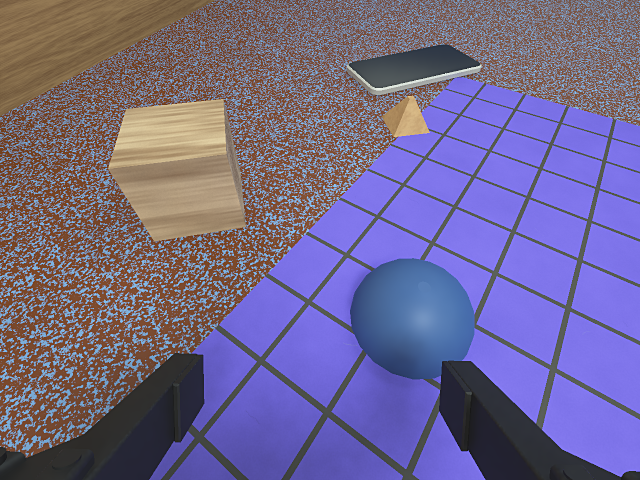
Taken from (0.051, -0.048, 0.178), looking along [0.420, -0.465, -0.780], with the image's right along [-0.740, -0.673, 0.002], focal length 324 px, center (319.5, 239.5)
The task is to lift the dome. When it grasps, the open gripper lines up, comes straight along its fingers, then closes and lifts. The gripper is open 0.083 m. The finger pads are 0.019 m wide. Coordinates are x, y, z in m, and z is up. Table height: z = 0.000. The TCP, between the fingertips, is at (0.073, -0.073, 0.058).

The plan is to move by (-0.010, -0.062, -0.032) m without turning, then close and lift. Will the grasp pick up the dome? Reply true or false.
false
